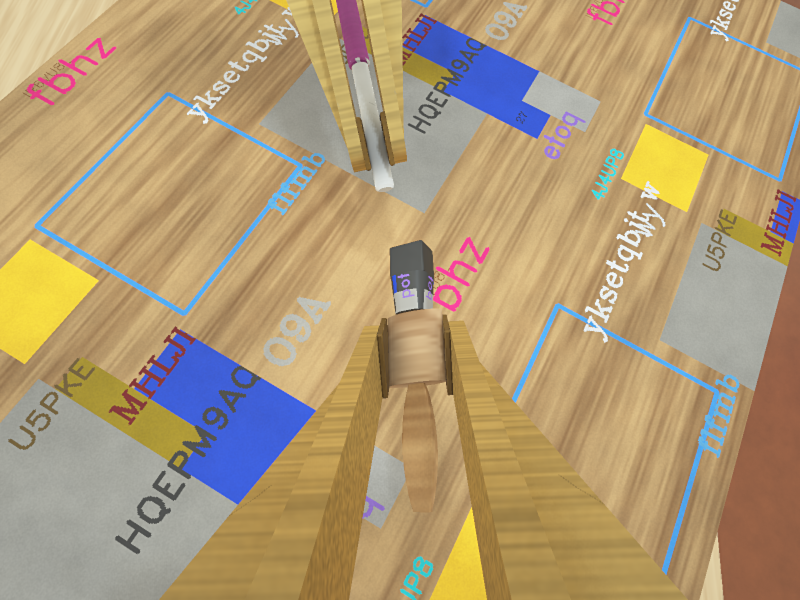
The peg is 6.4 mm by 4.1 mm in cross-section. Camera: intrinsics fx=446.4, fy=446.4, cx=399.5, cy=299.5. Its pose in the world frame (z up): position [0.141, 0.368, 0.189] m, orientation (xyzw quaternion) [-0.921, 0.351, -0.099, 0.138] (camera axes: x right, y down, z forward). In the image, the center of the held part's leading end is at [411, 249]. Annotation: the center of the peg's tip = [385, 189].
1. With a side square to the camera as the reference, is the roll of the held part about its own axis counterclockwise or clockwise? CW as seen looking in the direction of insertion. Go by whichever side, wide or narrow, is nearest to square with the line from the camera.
Counterclockwise

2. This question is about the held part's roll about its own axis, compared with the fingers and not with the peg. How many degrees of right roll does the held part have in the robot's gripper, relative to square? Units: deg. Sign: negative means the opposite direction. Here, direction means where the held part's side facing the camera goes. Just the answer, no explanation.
-22

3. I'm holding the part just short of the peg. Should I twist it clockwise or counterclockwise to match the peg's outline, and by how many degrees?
Clockwise, 21 degrees.

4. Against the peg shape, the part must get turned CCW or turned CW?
CW

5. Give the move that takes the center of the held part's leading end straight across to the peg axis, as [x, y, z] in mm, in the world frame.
[-3.7, 2.4, 0.4]

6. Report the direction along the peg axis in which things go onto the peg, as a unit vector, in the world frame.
[0.53, 0.84, -0.06]

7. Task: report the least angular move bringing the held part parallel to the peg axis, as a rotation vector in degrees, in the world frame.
[-1, 1, 9]

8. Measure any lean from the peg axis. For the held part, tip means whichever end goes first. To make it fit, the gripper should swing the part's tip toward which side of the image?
Left

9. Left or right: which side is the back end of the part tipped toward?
Left

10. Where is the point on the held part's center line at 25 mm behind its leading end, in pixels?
[414, 322]

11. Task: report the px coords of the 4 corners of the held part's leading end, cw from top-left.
[388, 247], [421, 238], [433, 251], [401, 258]

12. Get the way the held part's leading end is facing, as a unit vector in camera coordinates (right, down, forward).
[-0.03, -0.93, 0.36]

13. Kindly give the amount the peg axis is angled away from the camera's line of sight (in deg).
55

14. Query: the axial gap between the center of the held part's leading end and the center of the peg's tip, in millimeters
23.7

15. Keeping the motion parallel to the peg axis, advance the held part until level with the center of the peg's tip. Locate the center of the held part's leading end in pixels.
[397, 188]
